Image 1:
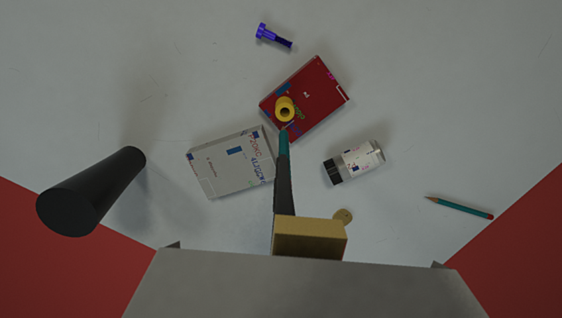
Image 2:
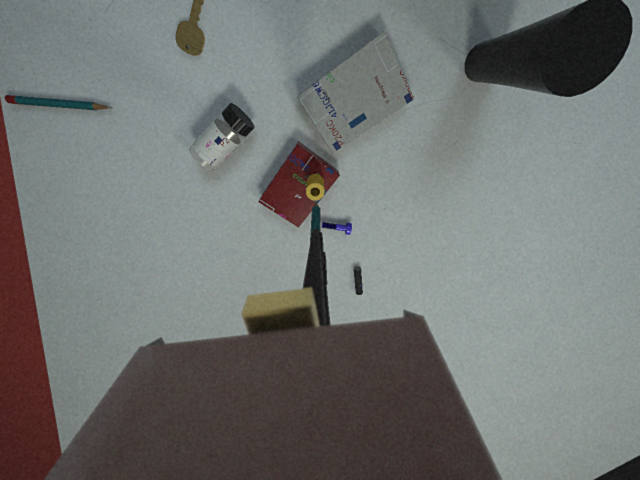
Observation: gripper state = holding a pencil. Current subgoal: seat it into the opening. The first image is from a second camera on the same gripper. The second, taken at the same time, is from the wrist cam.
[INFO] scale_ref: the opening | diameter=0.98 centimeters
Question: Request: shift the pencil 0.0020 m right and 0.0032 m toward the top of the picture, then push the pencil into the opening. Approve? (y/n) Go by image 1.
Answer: No. Tilt the pencil's tail end 3° toward the top of the picture, pivoting on its leading end. Then make that move, and slide it straight in.

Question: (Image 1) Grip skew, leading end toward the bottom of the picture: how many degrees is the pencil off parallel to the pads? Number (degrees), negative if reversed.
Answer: 0
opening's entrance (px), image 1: (284, 112)
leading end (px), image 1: (283, 126)
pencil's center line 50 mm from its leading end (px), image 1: (283, 150)
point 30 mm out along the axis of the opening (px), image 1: (285, 120)
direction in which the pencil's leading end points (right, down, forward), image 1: [0.00, -0.44, 0.90]
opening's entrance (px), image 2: (315, 192)
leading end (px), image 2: (316, 202)
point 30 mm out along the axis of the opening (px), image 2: (315, 203)
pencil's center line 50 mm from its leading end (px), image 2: (315, 226)
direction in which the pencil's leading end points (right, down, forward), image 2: [0.00, -0.44, 0.90]

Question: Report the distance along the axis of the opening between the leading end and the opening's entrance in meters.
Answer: Can't tell exactly from this far: about 0.0130 to 0.0420 m. A closer look would settle it.
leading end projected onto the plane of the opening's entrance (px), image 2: (316, 188)
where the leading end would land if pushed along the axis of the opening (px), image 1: (282, 115)

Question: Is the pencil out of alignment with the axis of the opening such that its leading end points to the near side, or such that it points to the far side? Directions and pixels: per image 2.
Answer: far side

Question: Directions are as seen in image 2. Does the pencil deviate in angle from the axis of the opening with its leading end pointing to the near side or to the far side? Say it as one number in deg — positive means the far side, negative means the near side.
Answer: 3
